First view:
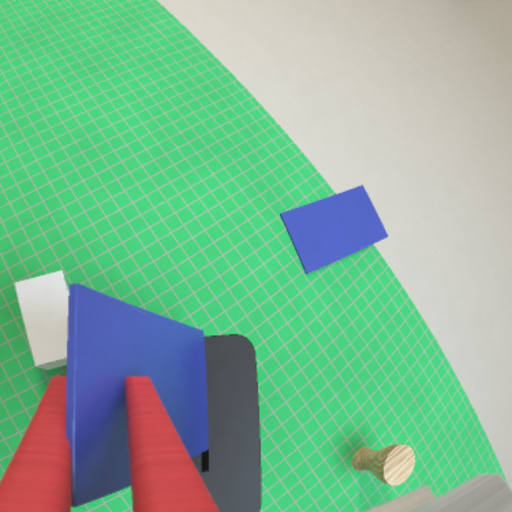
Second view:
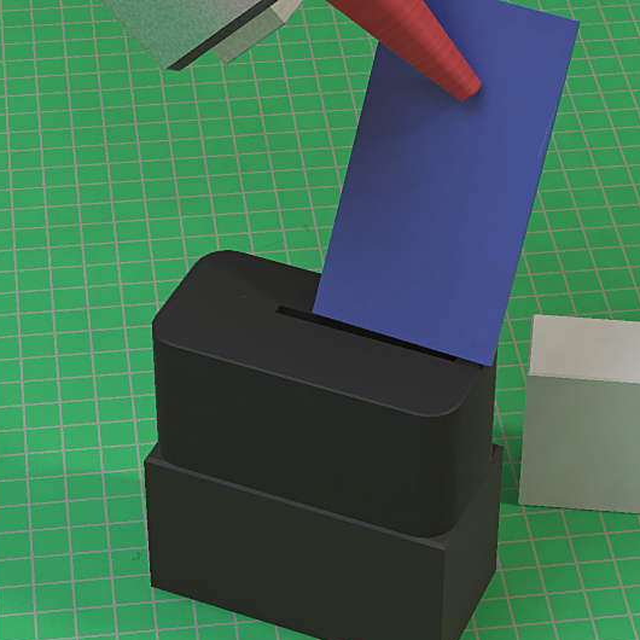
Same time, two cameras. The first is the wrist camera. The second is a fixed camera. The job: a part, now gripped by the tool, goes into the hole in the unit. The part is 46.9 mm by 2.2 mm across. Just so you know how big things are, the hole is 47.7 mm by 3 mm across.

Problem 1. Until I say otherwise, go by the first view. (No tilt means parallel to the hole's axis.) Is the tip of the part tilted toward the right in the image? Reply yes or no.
yes
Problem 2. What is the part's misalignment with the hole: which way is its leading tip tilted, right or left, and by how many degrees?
Right, 31.7 degrees
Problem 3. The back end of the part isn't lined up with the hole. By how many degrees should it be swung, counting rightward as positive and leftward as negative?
+31.7°
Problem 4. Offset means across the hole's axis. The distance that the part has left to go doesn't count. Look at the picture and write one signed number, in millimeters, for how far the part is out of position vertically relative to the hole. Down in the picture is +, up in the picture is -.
-9 mm
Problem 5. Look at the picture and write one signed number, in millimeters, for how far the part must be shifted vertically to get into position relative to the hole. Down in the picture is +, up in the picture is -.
+9 mm
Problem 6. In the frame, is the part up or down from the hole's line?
It's up from the line in the frame.
